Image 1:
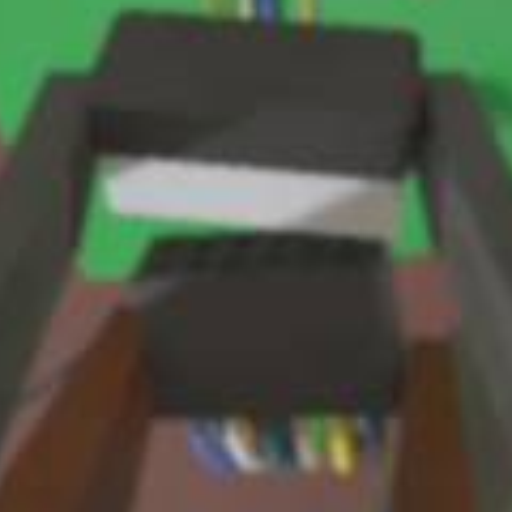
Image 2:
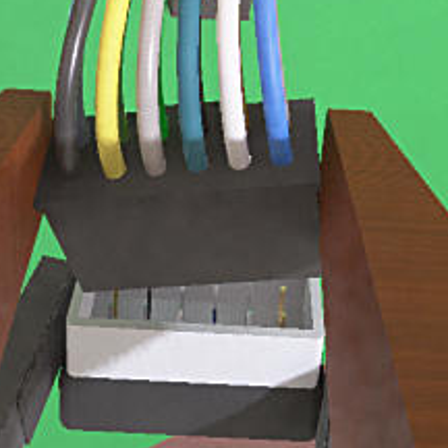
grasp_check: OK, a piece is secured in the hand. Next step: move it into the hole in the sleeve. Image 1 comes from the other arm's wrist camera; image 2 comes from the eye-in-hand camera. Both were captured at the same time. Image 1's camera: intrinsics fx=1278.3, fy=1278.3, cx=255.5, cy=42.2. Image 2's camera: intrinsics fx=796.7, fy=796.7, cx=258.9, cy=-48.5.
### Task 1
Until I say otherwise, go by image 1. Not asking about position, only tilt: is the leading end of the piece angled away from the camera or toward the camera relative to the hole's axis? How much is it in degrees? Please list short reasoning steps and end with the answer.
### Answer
Leading end at (257,250)
20 mm back along its center line: (278,359)
If it were straight, that would be at (262,332)
The difference has a component of 32.9 px toward the camera
At about 4.97 px/mm, that's 32.9 / 4.97 = 6.6 mm
Its back end leans asin(6.6 / 20) = 19° that way, so its leading end points away from the camera
=> away, 19°
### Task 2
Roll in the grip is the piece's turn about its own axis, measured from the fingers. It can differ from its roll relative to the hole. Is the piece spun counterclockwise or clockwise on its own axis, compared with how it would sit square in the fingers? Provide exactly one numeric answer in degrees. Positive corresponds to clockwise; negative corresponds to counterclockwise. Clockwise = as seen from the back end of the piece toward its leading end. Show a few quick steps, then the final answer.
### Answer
Across its leading end, its midline runs from (139,256) to (380,245)
Square in the fingers, that would run from (138,257) to (381,243)
So it's rolled about 2° counterclockwise
=> -2
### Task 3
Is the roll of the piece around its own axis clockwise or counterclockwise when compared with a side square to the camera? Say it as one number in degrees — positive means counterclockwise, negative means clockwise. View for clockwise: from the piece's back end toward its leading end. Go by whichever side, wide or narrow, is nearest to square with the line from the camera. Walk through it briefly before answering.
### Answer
Across its leading end, its midline runs from (139,256) to (380,245)
Square to the camera, that would run from (134,275) to (379,226)
So it's rolled about 17° counterclockwise
=> 17
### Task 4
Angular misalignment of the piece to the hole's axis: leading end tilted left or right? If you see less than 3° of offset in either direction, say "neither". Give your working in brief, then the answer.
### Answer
Leading end at (257,250)
20 mm back along its center line: (278,359)
If it were straight, that would be at (262,332)
The difference has a component of 13.8 px right
At about 6.11 px/mm, that's 13.8 / 6.11 = 2.3 mm
Its back end leans asin(2.3 / 20) = 7° that way, so its leading end points left
=> left
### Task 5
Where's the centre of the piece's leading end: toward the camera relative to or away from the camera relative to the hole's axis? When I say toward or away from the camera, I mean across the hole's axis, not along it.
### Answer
toward
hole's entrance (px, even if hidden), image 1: (261,180)
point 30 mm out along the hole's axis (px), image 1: (268,308)
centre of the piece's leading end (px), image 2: (205,243)
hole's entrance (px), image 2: (199,289)
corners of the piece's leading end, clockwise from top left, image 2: (97,213), (320,197), (326,278), (83,293)
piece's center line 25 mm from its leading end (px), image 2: (179,152)
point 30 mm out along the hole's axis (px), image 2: (207,147)
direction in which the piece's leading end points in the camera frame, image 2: [0.11, 0.77, 0.63]
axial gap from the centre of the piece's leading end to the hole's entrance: 12.8 mm
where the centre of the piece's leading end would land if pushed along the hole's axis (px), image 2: (202,302)
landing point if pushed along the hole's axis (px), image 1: (253,193)
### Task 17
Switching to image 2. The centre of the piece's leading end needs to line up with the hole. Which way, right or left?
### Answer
left
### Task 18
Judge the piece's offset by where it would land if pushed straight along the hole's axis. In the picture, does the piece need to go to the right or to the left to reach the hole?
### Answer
It needs to go to the left.
